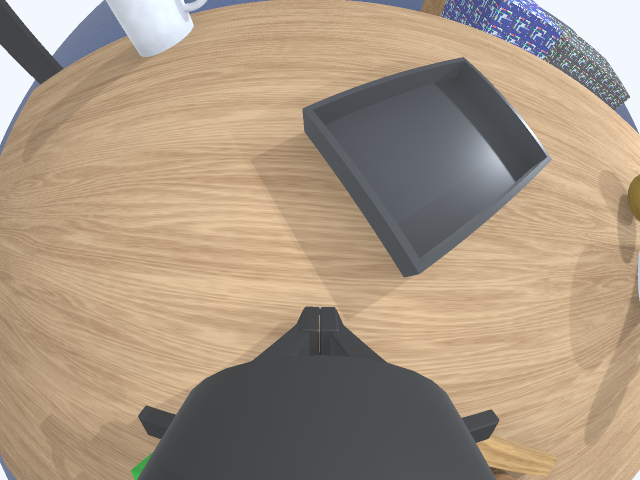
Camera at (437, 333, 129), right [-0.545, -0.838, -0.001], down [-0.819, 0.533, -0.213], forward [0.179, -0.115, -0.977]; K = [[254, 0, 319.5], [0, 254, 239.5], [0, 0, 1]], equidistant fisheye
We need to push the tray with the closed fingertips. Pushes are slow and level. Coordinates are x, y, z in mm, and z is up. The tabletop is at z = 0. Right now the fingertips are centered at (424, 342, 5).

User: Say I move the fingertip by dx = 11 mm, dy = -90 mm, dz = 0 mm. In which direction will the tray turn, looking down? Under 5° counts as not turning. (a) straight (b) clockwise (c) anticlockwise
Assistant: c

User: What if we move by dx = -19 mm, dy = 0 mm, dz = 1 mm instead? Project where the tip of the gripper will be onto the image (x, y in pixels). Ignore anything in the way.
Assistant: (340, 358)

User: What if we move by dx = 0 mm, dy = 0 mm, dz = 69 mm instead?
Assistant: (319, 367)
